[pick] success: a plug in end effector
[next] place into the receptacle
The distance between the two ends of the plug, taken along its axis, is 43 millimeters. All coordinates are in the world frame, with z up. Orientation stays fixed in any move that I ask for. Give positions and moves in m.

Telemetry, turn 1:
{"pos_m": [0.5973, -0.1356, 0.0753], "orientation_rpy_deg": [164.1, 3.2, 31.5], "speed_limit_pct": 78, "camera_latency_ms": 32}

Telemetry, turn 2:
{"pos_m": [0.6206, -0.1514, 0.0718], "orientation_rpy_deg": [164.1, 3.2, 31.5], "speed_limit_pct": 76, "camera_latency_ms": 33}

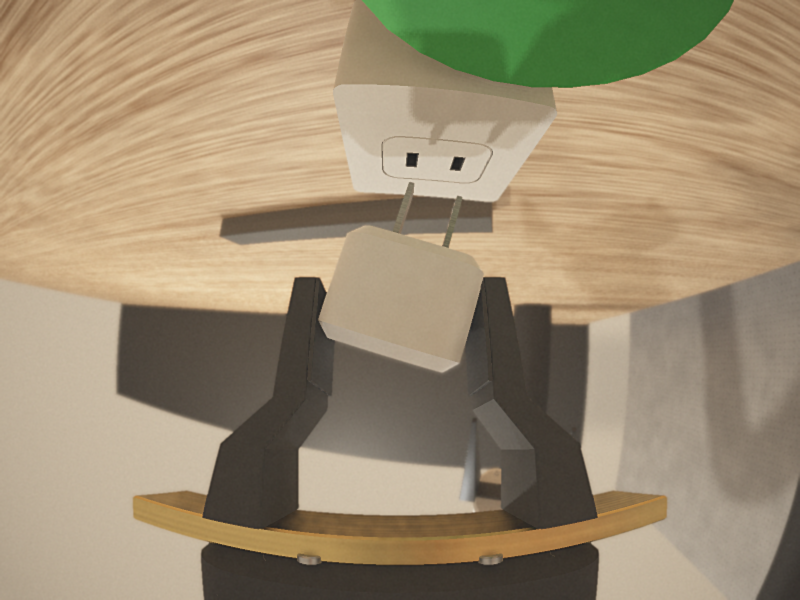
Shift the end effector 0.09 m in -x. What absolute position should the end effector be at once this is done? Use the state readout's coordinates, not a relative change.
[0.5306, -0.1514, 0.0718]
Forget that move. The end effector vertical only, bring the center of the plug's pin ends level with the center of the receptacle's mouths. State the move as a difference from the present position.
[0.0000, 0.0000, -0.0106]
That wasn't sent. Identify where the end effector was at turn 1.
[0.5973, -0.1356, 0.0753]
